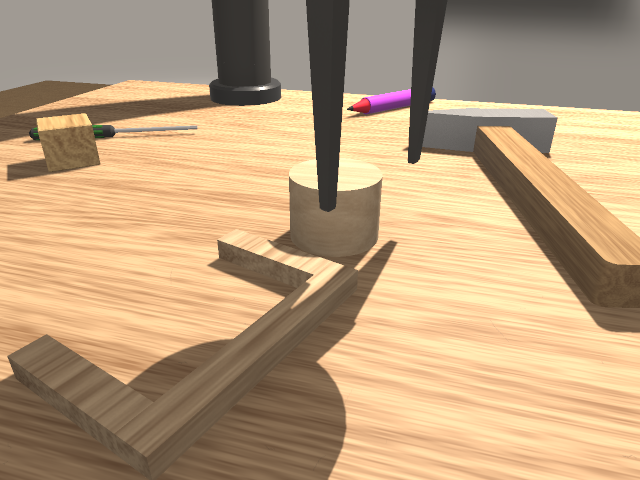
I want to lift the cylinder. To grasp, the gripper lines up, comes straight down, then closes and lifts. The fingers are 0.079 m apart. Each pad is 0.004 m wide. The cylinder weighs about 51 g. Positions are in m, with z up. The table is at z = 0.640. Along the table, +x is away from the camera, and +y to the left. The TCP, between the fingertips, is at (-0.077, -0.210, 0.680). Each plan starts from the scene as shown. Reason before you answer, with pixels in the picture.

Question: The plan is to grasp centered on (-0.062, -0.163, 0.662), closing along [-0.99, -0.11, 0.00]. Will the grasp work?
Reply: Open fingertips: (286, 178) and (294, 234)
Their height above the table: 0.022 m
Way in: clear.
The fingers overlap it by 0.018 m from their tips.
They meet a corner or a slope.
That's too steep for friction to hold.
Answer: No

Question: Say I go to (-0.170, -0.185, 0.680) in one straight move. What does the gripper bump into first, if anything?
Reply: Path of the gripper's tip: (375, 183) to (334, 278)
Height above the table: 0.040 m to 0.040 m
Nothing is in the way.
Answer: Nothing

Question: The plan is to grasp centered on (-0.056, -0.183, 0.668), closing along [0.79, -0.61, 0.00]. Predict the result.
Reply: Open fingertips: (278, 210) and (361, 170)
Their height above the table: 0.028 m
Way in: clear.
The fingers overlap it by 0.011 m from their tips.
Width at the pads: 0.051 m
Once gripped, the pads press on it about 10° from head-on.
Weight: about 51 g
Center of mass: (334, 204), 0.008 m horizontally from the middle of where it's gripped
The pads can hold that.
Answer: It's held firmly, and lifts cleanly.

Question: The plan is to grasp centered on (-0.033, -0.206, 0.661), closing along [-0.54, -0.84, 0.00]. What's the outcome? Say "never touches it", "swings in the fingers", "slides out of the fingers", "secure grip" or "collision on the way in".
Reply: Open fingertips: (308, 172) and (419, 198)
Their height above the table: 0.021 m
Way in: clear.
Between the pads: nothing. They close 0.003 m to the side of it.
Answer: never touches it

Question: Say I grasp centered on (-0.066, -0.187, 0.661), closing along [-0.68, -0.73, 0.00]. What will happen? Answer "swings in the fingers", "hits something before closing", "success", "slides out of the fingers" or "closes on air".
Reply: Open fingertips: (283, 188) and (387, 228)
Their height above the table: 0.021 m
Way in: clear.
The fingers overlap it by 0.018 m from their tips.
Width at the pads: 0.051 m
Once gripped, the pads press on it about 5° from head-on.
Weight: about 51 g
Center of mass: (334, 204), 0.006 m horizontally from the middle of where it's gripped
The pads can hold that.
Answer: success
